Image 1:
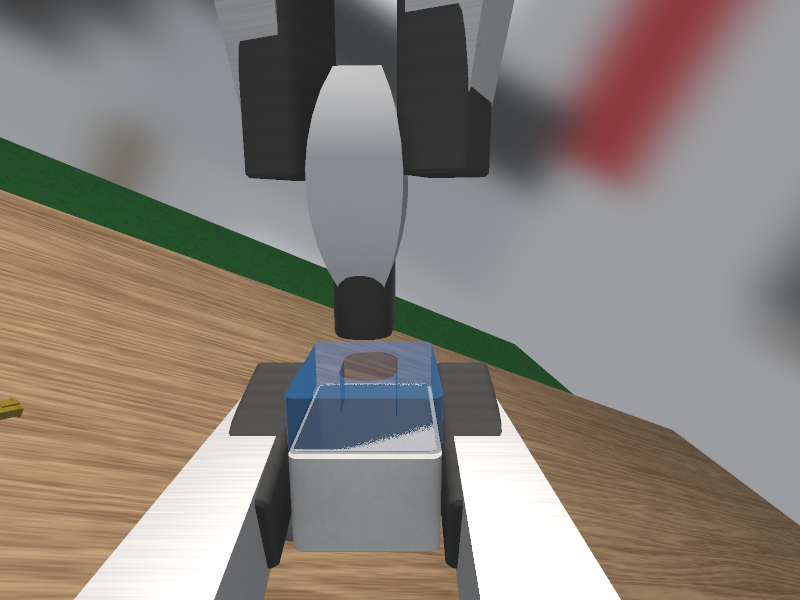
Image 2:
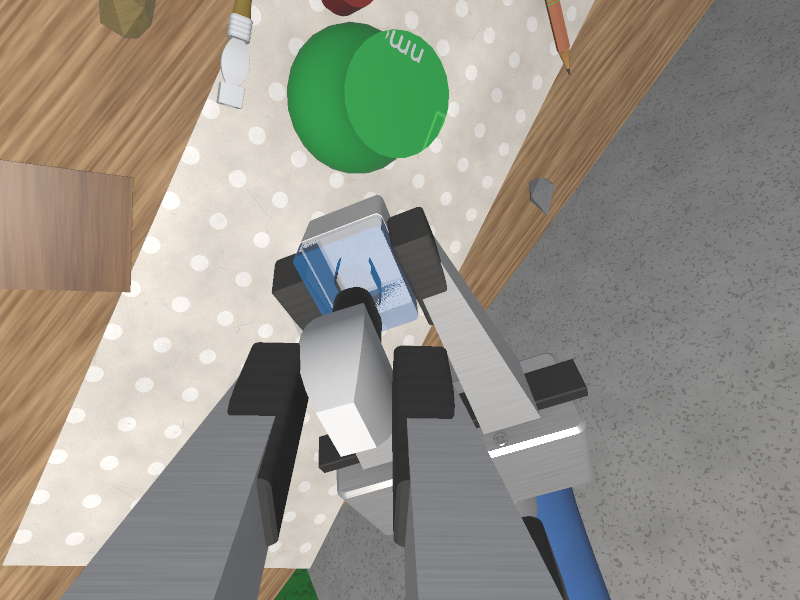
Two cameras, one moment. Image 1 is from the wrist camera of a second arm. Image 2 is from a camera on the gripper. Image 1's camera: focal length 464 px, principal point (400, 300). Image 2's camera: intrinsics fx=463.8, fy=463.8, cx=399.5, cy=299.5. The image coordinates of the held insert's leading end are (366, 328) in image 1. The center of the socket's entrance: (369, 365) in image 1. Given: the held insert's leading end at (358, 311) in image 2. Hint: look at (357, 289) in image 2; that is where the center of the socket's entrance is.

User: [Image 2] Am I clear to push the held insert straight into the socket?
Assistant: Not yet. Turn the held insert 3 degrees anticlockwise, as seen from its back end. Shift the held insert 1 mm to the left and 2 mm nearer to the camera. Then guide it straight in.
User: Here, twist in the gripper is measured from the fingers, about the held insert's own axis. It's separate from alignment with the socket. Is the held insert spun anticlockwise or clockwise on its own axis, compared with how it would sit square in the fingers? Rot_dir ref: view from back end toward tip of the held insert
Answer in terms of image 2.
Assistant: anticlockwise
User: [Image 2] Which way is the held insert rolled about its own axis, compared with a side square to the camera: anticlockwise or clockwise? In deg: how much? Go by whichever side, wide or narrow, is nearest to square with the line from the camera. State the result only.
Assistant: anticlockwise, 26 degrees
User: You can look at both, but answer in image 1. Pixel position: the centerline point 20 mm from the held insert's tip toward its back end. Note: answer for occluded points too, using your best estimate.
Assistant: (364, 195)
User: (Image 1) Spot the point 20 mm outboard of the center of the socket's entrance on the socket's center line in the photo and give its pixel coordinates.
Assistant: (367, 240)
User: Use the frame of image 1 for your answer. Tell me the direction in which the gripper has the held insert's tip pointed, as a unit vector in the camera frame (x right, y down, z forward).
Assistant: [0.00, 0.98, 0.22]
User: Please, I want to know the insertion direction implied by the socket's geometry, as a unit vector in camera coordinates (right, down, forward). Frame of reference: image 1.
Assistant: [0.00, 0.98, 0.21]
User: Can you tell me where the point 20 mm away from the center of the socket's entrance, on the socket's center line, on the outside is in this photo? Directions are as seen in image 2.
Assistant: (352, 337)
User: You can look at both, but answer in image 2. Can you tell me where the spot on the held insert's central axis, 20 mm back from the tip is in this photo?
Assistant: (353, 366)
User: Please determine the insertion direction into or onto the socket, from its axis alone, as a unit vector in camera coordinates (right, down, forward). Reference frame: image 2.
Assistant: [-0.02, -0.49, 0.87]
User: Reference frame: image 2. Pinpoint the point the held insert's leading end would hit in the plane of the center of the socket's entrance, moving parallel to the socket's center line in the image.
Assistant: (359, 296)
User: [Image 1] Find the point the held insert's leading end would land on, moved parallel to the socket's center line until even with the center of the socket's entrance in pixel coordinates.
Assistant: (366, 369)
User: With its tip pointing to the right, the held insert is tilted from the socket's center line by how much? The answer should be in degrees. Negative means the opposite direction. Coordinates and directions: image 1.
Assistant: 0
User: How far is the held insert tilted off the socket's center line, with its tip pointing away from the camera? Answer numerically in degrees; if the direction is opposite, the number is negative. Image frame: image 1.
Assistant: 1
